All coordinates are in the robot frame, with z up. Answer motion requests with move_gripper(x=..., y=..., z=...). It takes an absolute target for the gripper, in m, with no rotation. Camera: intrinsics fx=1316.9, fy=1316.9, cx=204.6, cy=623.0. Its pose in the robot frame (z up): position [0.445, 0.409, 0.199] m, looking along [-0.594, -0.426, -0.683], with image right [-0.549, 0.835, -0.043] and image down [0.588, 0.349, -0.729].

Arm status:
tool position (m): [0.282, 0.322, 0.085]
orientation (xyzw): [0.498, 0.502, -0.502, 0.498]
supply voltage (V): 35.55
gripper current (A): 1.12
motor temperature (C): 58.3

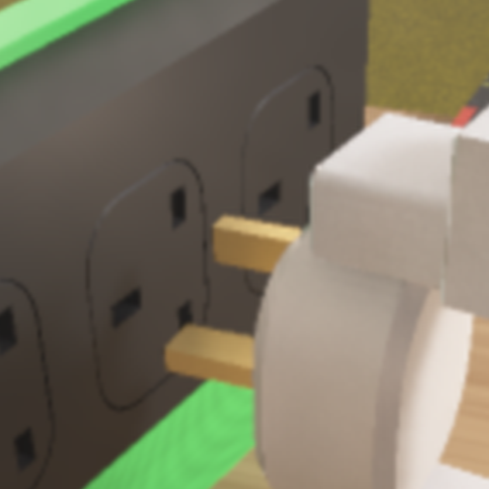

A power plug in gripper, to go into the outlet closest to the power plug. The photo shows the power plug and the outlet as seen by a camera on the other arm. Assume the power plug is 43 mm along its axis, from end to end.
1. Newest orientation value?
[0.498, 0.502, -0.502, 0.498]
